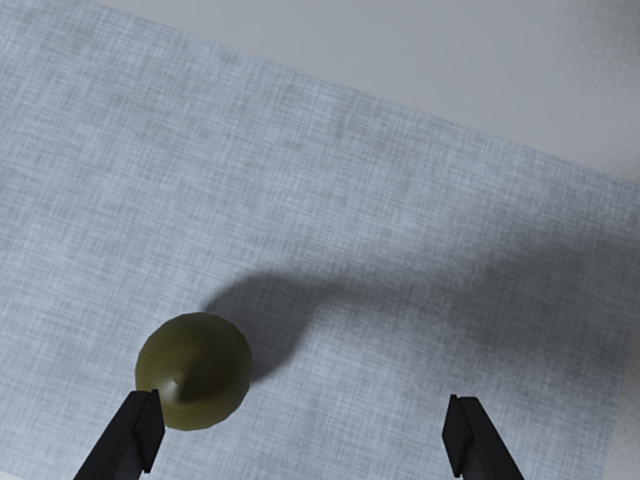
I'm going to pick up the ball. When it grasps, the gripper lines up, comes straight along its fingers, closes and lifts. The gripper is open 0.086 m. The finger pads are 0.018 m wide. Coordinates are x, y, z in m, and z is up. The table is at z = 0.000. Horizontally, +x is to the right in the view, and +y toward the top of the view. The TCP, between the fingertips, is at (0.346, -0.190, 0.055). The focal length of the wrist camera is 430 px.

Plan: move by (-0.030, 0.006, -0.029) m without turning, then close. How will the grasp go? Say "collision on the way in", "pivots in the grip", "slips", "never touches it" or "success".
success

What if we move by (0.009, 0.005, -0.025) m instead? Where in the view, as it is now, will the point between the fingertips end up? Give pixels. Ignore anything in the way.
(331, 380)

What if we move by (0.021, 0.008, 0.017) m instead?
(381, 397)
